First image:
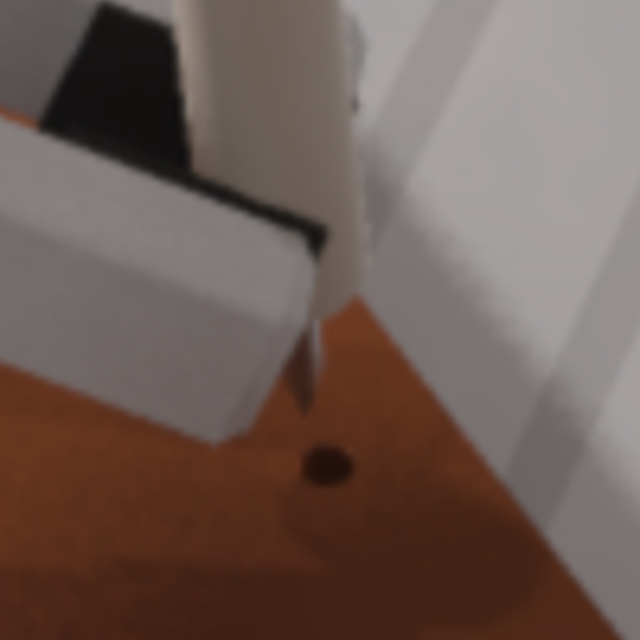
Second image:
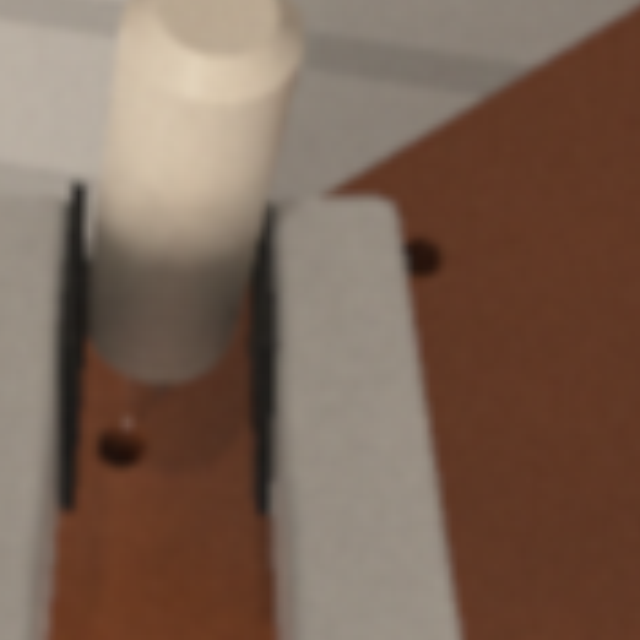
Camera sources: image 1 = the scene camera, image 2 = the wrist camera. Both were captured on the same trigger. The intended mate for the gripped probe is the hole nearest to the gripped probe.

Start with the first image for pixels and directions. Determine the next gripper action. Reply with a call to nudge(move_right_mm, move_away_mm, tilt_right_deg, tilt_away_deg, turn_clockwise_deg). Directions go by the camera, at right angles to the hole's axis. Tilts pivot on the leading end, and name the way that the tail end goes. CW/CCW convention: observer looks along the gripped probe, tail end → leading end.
nudge(1.4, 1.3, 2, 5, 0)
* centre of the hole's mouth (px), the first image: (327, 463)
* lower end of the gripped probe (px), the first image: (305, 412)
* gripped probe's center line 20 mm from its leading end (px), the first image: (283, 227)
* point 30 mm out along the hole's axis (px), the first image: (310, 158)
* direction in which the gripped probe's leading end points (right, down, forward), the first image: [0.07, 0.78, 0.62]
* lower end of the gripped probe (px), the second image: (139, 417)
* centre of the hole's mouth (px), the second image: (121, 445)
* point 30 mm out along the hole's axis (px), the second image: (118, 239)
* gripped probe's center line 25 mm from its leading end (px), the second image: (171, 249)
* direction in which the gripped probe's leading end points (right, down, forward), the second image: [-0.12, 0.64, 0.76]
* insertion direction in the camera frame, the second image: [-0.02, 0.66, 0.75]
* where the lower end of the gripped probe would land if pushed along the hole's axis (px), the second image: (139, 457)
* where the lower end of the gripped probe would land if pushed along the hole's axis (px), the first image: (308, 477)

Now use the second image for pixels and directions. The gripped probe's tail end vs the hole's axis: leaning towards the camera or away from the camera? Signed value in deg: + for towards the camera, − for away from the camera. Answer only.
1

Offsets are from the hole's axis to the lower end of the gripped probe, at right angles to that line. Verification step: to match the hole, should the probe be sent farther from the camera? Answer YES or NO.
YES

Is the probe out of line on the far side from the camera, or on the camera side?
On the camera side, 1.2 mm.
